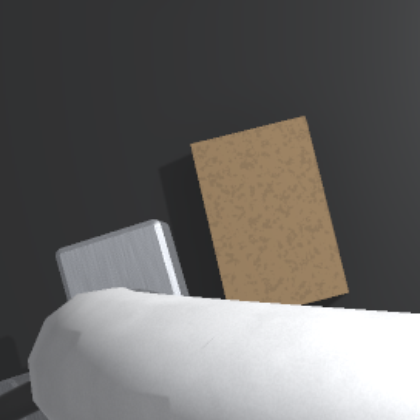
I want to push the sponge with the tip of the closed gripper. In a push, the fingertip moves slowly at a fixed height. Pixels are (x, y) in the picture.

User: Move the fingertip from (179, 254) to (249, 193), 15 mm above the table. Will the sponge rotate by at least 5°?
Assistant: Yes
